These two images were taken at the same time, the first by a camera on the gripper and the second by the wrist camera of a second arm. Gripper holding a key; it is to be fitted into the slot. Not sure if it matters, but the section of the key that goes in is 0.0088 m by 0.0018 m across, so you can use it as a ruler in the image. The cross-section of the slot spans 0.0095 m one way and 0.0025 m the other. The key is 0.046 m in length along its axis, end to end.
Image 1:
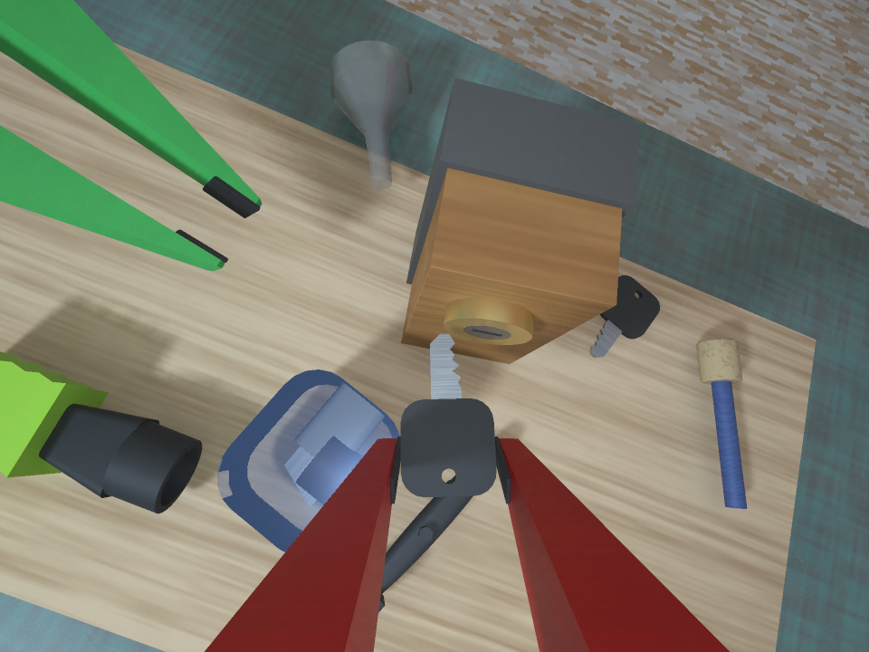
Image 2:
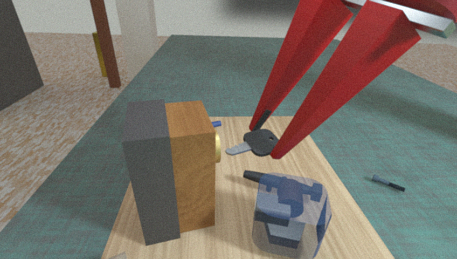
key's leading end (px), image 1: (444,334)
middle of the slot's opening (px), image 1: (487,332)
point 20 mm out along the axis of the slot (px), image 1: (478,397)
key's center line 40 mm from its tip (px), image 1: (448,475)
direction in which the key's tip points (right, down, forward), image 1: [-0.02, -0.97, 0.25]
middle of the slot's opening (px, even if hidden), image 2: (216,145)
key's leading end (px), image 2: (225,152)
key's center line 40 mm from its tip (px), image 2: (270,139)
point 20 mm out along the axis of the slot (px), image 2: (240,142)
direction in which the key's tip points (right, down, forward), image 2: [-0.89, 0.21, -0.40]
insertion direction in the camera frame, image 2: [-0.96, 0.11, -0.26]
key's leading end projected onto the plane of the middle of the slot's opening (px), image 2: (221,152)
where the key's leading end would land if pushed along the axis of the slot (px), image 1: (446,322)
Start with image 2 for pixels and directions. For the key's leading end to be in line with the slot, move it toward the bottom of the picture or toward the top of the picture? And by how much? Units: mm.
up, 6.1 mm
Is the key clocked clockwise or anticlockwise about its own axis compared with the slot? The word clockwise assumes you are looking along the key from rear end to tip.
anticlockwise
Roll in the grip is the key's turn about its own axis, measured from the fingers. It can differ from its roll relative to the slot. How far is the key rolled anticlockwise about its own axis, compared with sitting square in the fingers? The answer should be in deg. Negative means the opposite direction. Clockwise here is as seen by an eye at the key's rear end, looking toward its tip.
0.0
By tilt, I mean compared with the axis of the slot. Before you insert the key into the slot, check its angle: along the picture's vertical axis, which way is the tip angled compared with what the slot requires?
Down
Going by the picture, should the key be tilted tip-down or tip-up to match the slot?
tip-up
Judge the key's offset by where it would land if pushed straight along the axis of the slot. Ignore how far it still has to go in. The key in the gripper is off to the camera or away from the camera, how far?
To the camera, 12.1 mm.
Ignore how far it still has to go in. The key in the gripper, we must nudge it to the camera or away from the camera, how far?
Away from the camera, 12.1 mm.
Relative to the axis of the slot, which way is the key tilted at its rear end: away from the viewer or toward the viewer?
away
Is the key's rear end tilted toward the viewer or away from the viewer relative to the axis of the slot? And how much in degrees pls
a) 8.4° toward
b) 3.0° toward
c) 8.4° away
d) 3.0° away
c
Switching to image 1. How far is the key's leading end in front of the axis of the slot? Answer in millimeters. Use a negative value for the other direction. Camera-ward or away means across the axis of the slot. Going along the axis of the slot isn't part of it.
4.7
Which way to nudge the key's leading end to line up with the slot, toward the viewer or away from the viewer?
away
